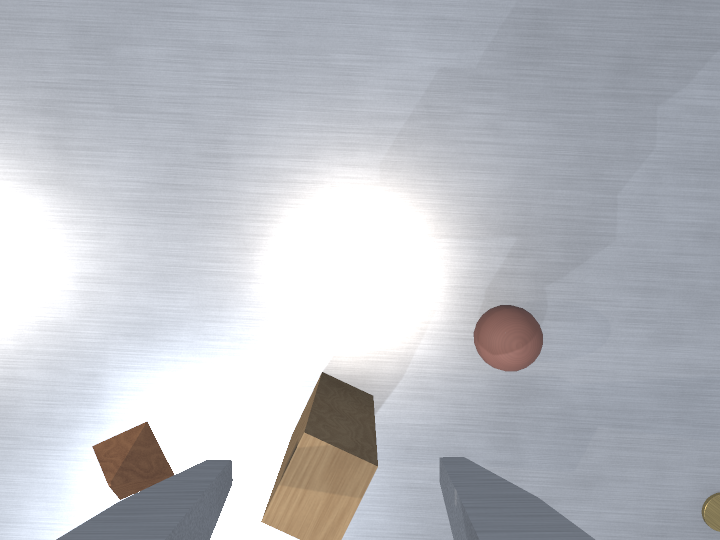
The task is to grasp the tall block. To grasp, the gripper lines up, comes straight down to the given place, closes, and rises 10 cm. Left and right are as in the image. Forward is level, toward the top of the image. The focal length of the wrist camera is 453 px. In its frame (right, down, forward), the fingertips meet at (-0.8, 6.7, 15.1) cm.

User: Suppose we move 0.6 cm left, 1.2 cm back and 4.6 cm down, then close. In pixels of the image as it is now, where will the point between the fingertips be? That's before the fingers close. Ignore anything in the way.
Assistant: (327, 442)

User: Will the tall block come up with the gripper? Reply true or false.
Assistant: true

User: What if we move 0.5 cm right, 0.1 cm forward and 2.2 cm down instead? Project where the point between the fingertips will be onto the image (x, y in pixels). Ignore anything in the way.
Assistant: (353, 437)

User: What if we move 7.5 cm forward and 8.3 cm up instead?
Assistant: (297, 256)
